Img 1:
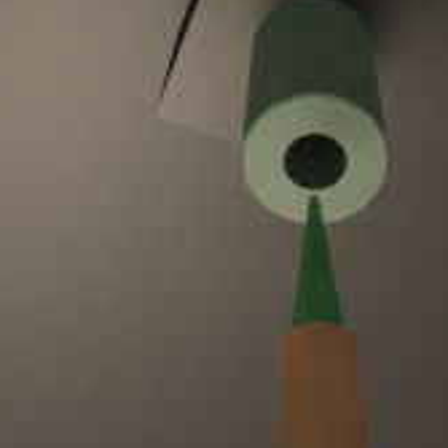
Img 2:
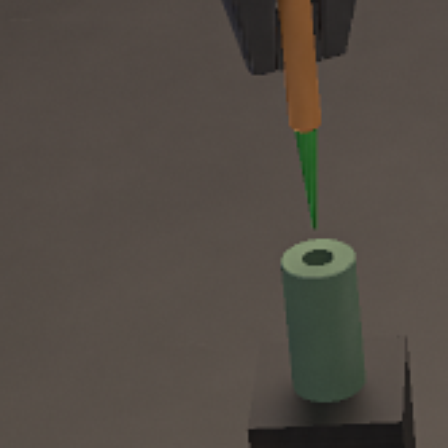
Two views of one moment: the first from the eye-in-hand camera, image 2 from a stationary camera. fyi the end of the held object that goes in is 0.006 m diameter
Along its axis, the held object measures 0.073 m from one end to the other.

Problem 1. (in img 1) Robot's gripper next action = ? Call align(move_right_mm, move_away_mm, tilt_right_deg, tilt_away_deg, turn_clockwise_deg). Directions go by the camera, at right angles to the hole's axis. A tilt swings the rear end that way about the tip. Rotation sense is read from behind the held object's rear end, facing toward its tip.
align(0.3, -0.8, 0, 0, 0)
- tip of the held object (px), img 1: (314, 199)
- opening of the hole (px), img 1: (315, 162)
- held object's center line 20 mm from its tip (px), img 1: (316, 291)
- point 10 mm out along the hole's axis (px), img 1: (316, 200)
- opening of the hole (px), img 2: (317, 257)
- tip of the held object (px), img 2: (315, 228)
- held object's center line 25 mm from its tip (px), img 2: (307, 144)
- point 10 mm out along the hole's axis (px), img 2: (314, 224)
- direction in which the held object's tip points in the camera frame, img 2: [0.06, 0.93, 0.36]
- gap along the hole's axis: 8.4 mm
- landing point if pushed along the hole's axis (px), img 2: (317, 255)
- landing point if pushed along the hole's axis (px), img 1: (313, 167)
